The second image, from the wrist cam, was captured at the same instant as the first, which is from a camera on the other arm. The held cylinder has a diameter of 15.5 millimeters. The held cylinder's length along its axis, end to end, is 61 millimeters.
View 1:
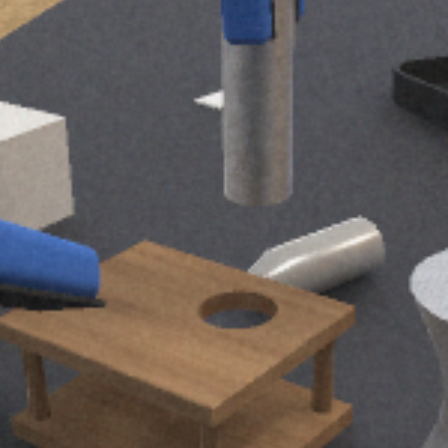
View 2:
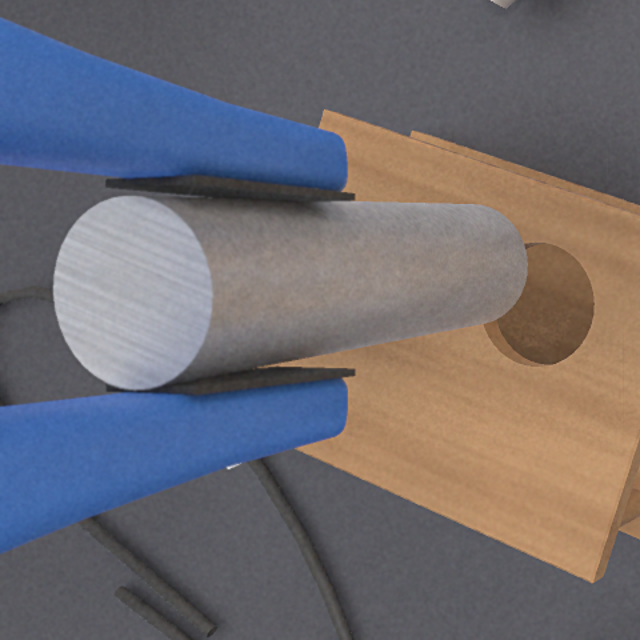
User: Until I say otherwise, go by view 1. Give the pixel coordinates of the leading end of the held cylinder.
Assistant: [258, 191]

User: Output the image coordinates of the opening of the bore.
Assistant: [237, 309]

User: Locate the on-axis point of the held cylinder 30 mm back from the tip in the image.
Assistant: [257, 67]

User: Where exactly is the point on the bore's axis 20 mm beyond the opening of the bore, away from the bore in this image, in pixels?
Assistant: [235, 232]

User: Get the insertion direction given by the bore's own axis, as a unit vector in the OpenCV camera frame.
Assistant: [-0.03, 0.83, 0.55]

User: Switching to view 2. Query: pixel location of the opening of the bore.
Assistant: [536, 304]

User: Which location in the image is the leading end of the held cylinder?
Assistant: [472, 264]

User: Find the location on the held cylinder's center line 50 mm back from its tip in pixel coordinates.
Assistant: [221, 285]

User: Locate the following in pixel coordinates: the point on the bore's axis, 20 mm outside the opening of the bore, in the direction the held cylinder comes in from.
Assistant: [475, 306]

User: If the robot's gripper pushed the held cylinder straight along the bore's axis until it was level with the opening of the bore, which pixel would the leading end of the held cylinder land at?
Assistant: [559, 267]

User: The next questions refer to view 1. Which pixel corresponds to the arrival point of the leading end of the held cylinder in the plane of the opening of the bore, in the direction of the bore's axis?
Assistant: [260, 301]

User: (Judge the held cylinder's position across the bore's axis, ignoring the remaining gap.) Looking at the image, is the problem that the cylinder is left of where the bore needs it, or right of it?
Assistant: It's right of it.

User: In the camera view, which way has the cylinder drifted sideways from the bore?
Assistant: To the right

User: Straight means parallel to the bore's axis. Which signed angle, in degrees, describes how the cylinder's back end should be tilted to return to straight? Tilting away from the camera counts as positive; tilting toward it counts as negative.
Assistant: +3.2°

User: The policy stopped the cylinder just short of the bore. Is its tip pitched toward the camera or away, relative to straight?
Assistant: Its tip is pitched away from the camera.

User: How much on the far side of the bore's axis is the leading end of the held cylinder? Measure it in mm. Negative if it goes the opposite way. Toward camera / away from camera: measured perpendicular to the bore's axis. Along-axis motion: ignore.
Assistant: 4

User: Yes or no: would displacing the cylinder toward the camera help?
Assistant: Yes
